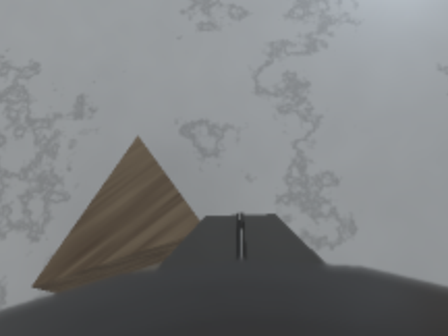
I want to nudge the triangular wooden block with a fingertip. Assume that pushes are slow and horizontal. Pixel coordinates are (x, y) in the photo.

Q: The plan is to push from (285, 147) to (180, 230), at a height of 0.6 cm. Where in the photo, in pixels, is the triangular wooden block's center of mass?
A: (135, 224)

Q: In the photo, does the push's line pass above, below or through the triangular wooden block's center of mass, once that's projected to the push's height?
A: Below it

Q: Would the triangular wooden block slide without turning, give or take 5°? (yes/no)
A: no
